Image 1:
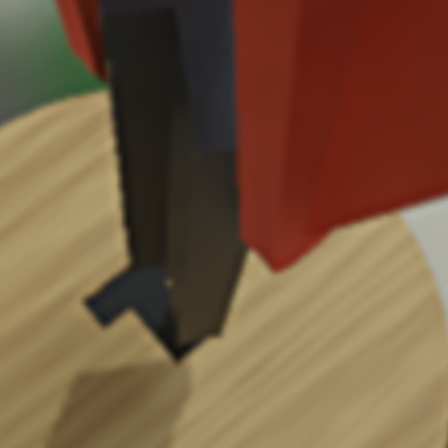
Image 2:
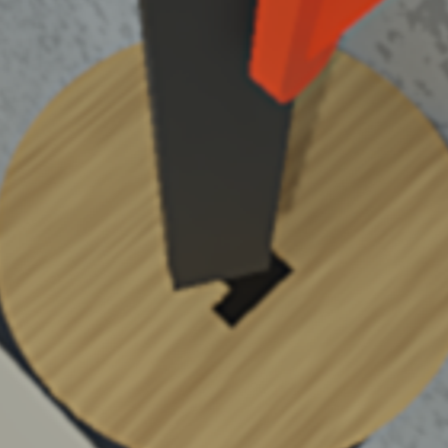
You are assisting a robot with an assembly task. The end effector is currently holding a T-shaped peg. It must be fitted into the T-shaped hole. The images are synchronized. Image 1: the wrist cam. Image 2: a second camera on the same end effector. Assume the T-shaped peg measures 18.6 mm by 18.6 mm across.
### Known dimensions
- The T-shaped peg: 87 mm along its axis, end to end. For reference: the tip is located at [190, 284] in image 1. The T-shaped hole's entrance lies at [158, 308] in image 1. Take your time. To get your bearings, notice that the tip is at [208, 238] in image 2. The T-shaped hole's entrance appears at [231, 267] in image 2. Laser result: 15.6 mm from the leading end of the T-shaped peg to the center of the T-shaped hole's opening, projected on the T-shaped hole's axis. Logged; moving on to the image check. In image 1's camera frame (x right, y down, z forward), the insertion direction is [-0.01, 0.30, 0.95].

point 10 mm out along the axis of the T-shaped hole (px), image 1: [157, 291]
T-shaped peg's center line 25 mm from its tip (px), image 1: [195, 242]
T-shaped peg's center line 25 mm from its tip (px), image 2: [208, 169]
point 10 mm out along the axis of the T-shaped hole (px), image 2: [235, 249]
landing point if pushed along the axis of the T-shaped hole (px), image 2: [205, 267]
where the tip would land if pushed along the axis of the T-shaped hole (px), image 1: [190, 310]
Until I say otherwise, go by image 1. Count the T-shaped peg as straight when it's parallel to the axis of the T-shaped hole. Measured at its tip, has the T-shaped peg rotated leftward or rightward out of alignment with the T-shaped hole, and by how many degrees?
Leftward, 1.6°
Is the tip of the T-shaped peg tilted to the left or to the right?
The tip is tilted to the left.
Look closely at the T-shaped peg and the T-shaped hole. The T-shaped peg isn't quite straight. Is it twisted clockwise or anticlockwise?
clockwise
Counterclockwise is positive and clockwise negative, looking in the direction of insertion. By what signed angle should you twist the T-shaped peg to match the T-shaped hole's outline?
+30.2°
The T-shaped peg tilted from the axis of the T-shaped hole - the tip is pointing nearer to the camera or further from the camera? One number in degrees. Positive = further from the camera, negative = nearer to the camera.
+4.1
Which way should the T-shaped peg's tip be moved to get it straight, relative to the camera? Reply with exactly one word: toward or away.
toward
